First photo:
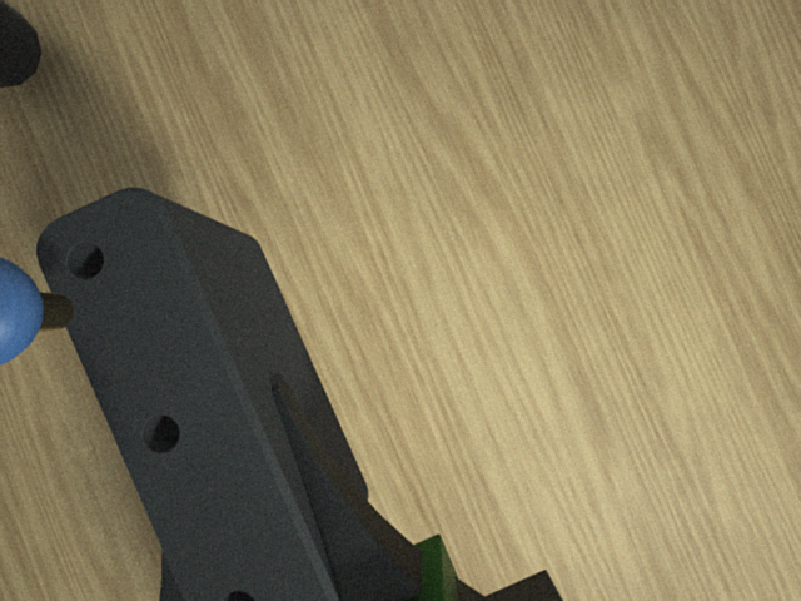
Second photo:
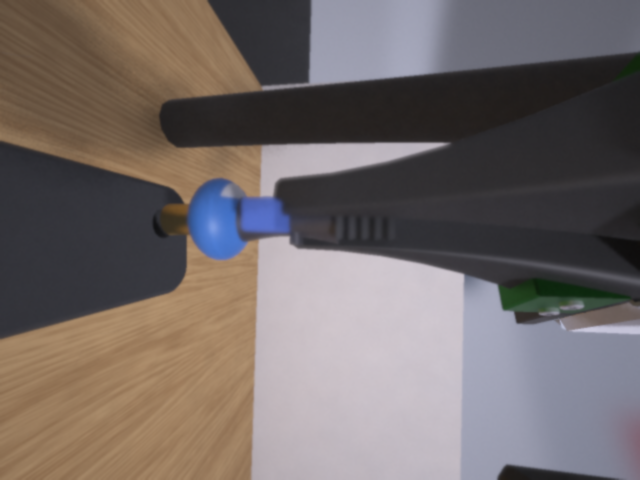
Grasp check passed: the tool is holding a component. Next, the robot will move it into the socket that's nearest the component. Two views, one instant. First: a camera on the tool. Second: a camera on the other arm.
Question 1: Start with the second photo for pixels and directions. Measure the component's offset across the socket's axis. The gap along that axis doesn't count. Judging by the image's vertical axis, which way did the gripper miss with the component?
Up
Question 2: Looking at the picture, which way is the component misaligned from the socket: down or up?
Up
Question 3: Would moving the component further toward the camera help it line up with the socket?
No
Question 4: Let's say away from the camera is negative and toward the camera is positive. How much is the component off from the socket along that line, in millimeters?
+11.6 mm
